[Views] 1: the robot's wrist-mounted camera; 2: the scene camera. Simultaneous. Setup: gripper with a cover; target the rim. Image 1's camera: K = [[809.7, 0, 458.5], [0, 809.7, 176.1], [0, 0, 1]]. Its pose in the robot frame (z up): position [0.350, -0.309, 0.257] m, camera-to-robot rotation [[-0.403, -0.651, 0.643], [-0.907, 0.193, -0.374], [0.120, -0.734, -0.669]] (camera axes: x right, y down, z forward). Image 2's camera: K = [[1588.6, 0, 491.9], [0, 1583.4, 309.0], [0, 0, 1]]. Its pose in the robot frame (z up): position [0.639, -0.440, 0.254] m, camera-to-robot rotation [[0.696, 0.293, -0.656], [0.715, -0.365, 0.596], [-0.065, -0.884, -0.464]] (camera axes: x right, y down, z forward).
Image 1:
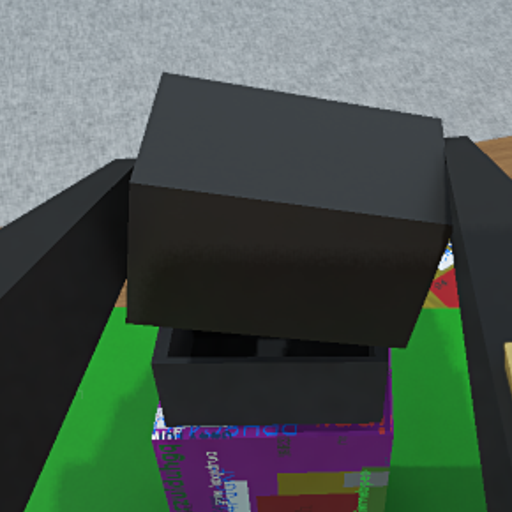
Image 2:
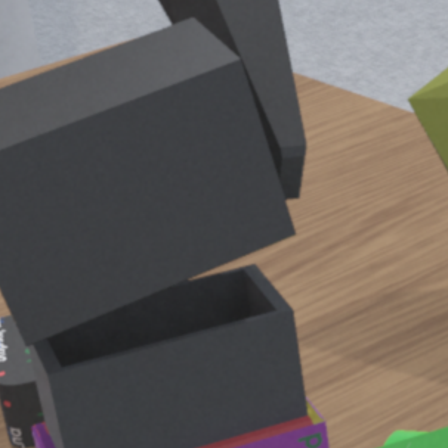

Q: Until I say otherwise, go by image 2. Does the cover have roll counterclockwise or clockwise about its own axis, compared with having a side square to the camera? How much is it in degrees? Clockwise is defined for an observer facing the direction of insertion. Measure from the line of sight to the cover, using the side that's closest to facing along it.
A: 6 degrees counterclockwise
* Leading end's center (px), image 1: (276, 278)
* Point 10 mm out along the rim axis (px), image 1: (274, 278)
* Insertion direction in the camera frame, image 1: [-0.12, 0.73, 0.67]
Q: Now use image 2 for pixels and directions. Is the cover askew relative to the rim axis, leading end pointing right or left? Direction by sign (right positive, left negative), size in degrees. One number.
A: 9
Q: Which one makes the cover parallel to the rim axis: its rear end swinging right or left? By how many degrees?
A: 9 degrees right
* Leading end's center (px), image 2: (144, 260)
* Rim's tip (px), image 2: (157, 315)
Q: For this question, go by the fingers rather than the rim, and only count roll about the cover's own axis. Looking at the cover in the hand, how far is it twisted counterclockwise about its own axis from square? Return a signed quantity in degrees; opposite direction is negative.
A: 0
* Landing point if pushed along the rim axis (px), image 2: (154, 316)
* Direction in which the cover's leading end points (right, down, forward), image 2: [0.21, 0.83, 0.52]
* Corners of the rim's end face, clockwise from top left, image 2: (22, 322), (254, 263), (293, 309), (47, 375)
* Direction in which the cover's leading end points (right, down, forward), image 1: [-0.28, 0.72, 0.63]
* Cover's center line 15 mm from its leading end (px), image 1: (289, 216)
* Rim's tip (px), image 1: (276, 315)
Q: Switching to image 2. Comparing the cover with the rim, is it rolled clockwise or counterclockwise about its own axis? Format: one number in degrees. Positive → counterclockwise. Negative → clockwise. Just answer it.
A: 0
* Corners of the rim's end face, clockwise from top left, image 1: (171, 271), (385, 273), (388, 362), (150, 363)
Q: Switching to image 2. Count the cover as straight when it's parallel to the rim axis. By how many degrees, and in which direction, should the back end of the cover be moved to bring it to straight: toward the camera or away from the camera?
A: 2°, away from the camera
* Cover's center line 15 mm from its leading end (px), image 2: (112, 176)
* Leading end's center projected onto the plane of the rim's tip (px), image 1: (278, 315)
